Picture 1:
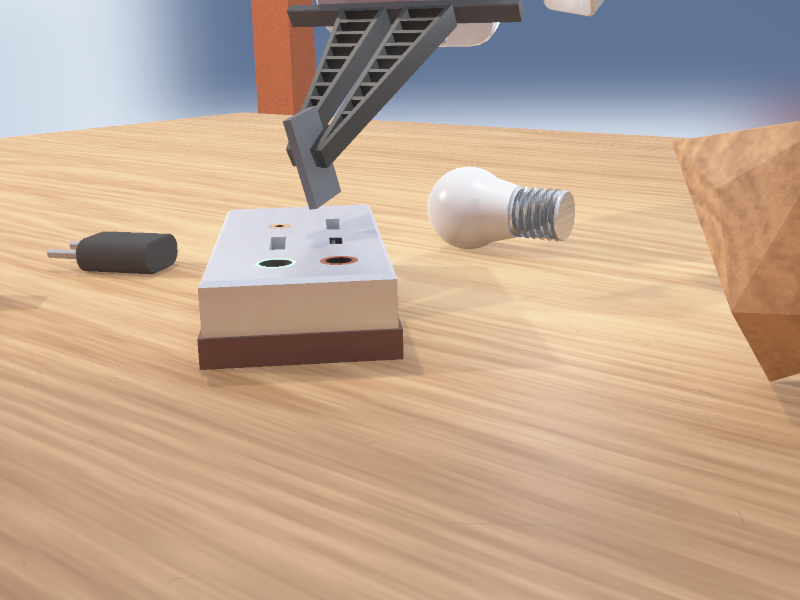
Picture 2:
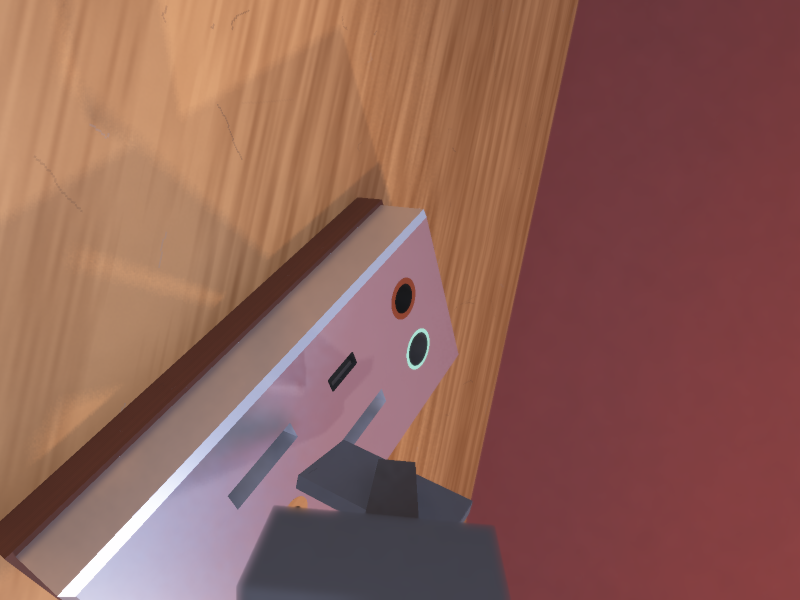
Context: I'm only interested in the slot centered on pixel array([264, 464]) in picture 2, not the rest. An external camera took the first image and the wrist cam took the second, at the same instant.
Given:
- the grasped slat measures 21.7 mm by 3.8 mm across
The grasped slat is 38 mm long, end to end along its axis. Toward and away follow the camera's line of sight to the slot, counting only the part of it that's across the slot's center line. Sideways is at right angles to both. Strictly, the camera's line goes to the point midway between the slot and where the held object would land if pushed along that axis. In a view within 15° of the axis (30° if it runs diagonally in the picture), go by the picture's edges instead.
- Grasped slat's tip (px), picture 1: (325, 200)
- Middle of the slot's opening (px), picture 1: (333, 223)
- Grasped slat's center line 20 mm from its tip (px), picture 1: (312, 155)
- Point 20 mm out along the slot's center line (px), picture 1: (331, 177)
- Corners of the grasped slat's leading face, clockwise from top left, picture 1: (309, 210), (333, 192), (341, 191), (317, 208)
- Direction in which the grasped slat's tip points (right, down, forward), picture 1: [0.26, 0.91, 0.34]
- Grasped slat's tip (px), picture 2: (320, 462)
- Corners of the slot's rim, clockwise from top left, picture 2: (290, 422), (297, 436), (237, 509), (227, 496)
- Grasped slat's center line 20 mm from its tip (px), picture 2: (389, 496)
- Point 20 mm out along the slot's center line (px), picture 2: (323, 492)
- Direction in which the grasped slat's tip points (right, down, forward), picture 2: [-0.88, -0.32, 0.35]
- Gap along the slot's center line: 0.0116 m
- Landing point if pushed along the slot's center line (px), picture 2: (288, 447)
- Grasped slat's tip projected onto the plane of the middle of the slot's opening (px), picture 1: (326, 227)

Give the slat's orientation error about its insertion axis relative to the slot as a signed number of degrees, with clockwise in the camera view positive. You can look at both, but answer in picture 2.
31.3°

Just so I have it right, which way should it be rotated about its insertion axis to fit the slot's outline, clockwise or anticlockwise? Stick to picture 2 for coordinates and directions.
Anticlockwise

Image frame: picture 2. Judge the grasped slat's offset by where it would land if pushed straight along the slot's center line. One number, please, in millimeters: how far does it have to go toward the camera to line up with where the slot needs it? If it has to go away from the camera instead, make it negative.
+5.7 mm

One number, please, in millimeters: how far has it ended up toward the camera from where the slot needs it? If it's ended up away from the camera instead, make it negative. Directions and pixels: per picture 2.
-5.7 mm

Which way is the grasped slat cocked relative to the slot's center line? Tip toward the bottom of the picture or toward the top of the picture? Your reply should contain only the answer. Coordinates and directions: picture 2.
Up

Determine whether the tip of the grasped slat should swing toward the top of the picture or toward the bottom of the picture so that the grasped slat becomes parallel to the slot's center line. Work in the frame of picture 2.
Down

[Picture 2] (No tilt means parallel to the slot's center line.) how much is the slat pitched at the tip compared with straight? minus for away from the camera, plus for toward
+14.1°

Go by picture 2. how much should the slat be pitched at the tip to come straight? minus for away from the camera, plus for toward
-14.1°

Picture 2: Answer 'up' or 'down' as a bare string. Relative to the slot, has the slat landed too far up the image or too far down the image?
up
